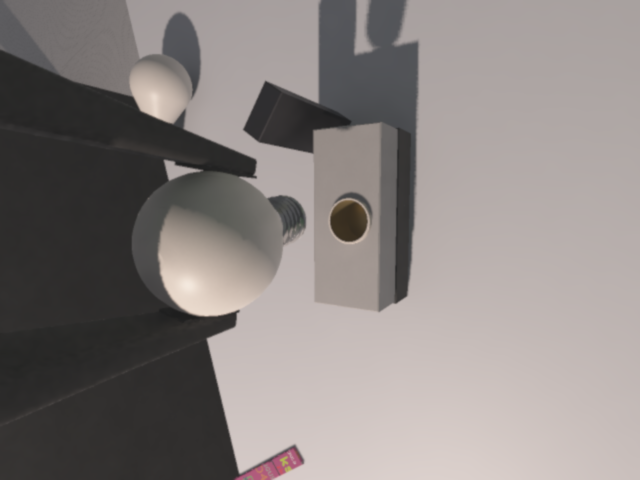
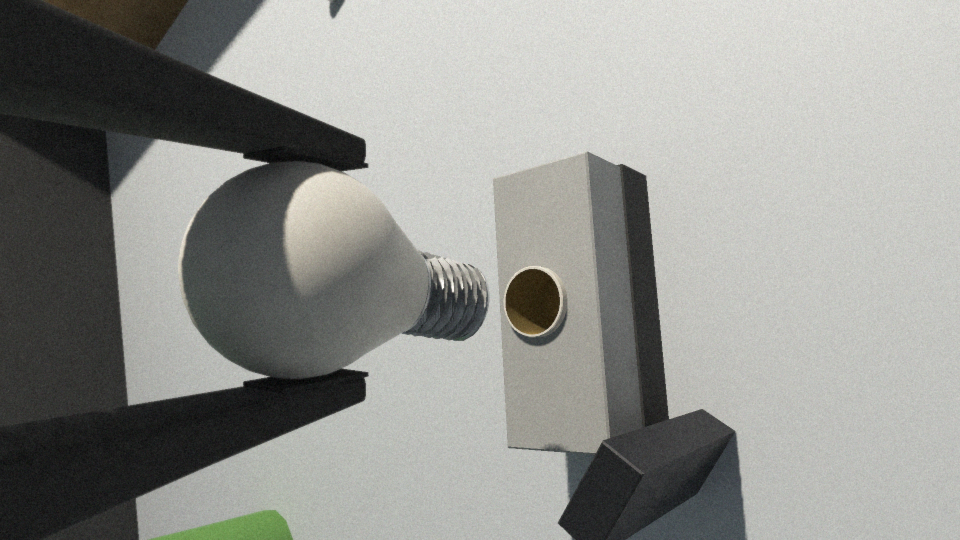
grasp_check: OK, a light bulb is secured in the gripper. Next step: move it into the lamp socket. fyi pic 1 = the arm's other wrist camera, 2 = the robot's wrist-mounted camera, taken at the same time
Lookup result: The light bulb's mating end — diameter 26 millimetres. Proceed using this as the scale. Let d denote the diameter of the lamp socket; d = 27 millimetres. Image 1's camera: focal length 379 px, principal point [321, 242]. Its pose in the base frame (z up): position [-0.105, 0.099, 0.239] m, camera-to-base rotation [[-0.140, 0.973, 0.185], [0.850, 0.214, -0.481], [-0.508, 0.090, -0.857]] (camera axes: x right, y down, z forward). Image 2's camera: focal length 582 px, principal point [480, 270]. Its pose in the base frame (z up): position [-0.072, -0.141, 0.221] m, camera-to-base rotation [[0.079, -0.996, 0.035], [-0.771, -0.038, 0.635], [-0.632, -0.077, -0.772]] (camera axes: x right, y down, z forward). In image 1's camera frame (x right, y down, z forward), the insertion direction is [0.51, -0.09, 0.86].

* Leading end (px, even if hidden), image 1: [286, 219]
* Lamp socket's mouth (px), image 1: [348, 221]
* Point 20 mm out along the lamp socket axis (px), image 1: [333, 222]
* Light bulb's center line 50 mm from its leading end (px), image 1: [225, 238]
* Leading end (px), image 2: [463, 302]
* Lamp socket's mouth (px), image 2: [531, 301]
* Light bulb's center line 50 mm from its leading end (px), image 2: [328, 275]
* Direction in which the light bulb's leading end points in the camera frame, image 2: [0.71, 0.18, 0.68]
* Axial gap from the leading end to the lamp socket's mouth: 54.0 mm
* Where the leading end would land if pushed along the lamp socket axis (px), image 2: [552, 307]
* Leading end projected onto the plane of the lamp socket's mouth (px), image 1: [335, 215]
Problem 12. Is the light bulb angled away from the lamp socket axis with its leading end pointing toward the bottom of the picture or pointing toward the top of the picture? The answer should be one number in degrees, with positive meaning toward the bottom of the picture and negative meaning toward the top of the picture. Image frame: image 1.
-7
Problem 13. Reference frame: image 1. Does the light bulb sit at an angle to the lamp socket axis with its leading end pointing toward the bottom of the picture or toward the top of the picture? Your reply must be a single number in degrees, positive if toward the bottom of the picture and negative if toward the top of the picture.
-7
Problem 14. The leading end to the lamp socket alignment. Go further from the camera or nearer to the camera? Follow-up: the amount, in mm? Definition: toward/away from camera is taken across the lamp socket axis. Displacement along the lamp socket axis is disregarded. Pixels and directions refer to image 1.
Nearer, 9.3 mm
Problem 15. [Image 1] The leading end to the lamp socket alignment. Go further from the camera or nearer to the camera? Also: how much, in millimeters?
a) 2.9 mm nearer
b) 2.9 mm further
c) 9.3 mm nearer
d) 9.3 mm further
c
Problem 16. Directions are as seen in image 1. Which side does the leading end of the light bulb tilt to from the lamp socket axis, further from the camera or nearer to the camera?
Further
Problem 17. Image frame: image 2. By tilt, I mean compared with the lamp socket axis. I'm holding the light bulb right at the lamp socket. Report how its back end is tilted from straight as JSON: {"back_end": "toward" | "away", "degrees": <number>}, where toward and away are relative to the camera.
{"back_end": "away", "degrees": 7}
